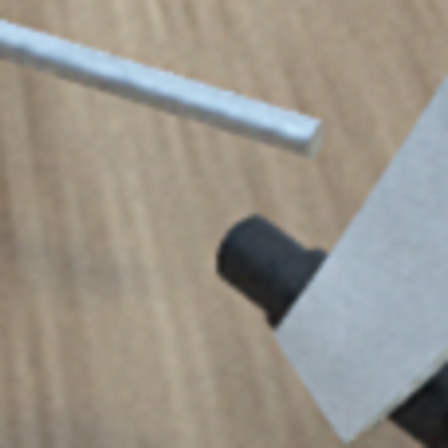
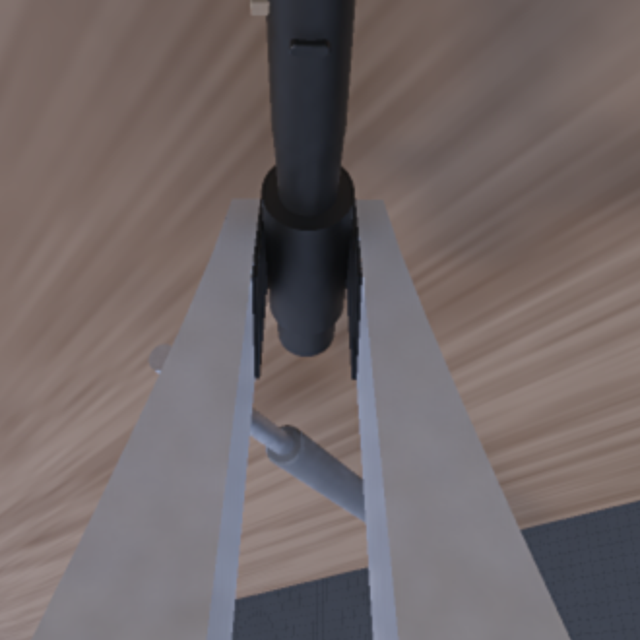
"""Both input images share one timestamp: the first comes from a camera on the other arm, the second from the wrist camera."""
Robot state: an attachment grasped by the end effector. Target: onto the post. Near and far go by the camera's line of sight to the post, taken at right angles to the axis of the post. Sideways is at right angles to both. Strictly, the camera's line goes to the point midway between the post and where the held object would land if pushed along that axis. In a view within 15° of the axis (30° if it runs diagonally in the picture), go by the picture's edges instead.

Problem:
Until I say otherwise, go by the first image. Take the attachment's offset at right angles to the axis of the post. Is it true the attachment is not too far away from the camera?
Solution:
Yes
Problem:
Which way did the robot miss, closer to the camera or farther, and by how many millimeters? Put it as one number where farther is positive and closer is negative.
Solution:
-24.3 mm
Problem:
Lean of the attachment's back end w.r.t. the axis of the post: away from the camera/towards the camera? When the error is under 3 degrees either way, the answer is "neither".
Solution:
towards
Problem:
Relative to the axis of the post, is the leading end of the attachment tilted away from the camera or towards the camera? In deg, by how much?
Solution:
away, 18 degrees
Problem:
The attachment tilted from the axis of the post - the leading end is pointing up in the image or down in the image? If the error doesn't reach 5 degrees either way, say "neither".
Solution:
up
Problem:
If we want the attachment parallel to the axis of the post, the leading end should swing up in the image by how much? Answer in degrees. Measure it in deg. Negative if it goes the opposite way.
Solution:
-13
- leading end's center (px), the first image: [242, 247]
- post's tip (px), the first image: [316, 140]
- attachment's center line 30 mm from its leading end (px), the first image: [412, 375]
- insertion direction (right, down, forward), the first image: [-0.89, -0.36, 0.28]
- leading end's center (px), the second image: [306, 331]
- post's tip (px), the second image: [161, 357]
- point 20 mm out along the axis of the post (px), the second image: [95, 310]
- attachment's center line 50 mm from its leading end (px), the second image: [308, 131]
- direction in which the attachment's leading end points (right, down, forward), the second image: [-0.01, 0.48, 0.88]
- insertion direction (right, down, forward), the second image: [0.37, 0.43, 0.82]
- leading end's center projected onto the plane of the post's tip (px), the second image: [313, 339]
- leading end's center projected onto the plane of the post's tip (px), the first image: [218, 239]
